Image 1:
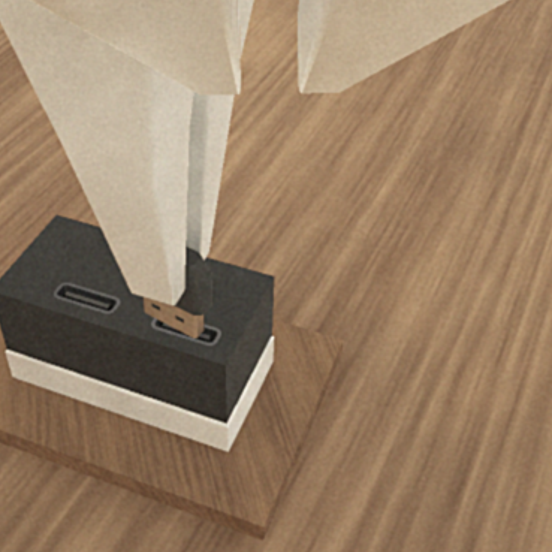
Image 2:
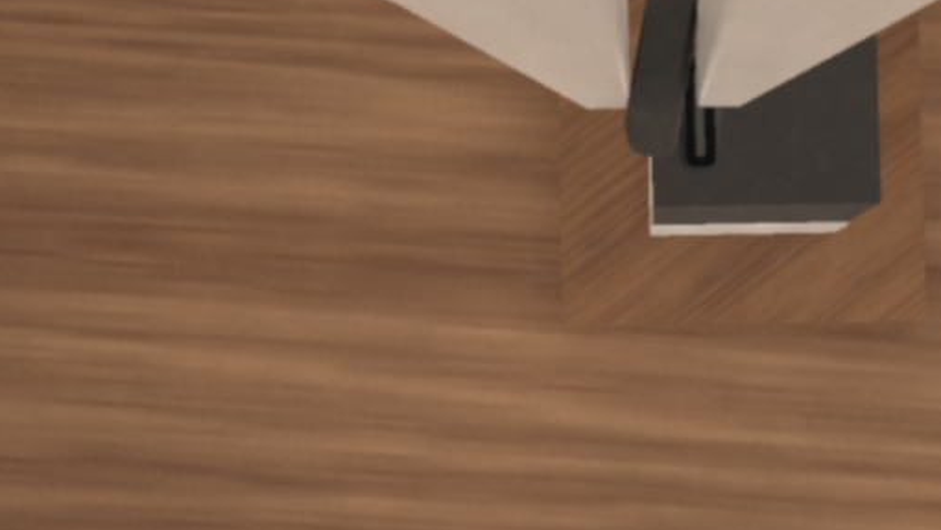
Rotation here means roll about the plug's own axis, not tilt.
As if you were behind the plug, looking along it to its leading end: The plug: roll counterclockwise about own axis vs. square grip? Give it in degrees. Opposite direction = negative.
-11.2
